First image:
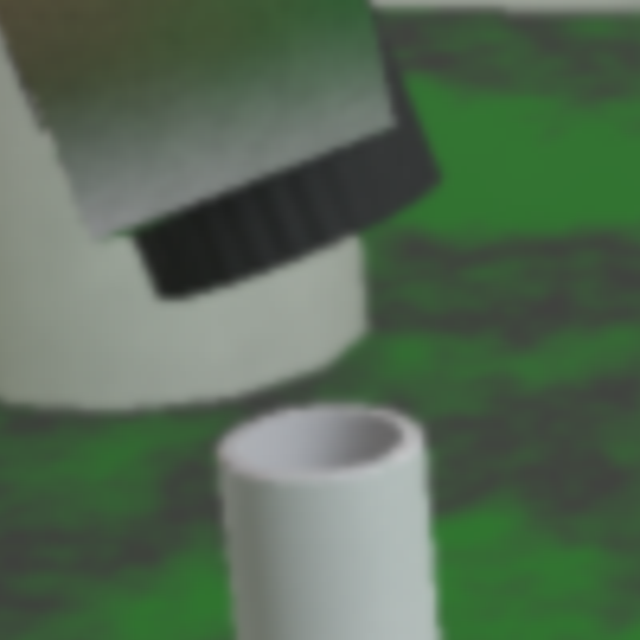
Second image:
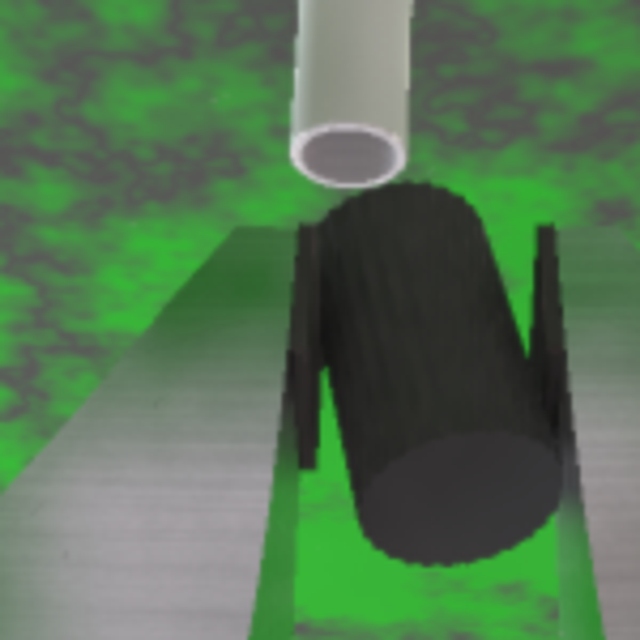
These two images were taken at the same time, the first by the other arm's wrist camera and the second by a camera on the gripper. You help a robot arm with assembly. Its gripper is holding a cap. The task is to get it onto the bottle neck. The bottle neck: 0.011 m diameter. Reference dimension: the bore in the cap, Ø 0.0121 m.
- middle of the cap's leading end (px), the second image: (396,251)
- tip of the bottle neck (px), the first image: (320,440)
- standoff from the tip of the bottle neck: 9.9 mm
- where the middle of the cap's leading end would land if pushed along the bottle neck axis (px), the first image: (315,411)
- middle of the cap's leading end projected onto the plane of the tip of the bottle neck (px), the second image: (397,161)
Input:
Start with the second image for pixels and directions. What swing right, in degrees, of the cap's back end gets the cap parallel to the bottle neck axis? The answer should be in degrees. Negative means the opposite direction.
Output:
-11
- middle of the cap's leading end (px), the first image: (299,238)
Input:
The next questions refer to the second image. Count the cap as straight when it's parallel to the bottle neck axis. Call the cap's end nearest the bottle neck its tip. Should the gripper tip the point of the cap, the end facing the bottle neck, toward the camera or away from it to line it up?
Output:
Toward the camera
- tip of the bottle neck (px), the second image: (348,157)
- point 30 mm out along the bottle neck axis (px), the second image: (338,450)
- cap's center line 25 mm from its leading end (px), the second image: (451,458)
